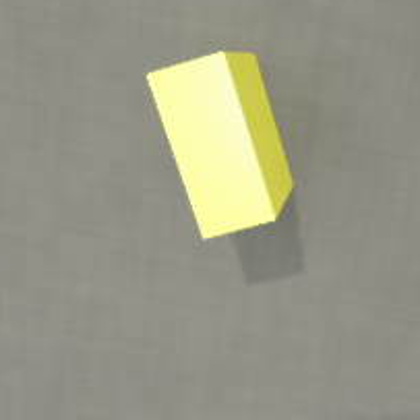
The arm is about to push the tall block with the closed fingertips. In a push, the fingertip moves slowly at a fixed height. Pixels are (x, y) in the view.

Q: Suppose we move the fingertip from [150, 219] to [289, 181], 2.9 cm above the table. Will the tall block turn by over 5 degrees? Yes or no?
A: Yes
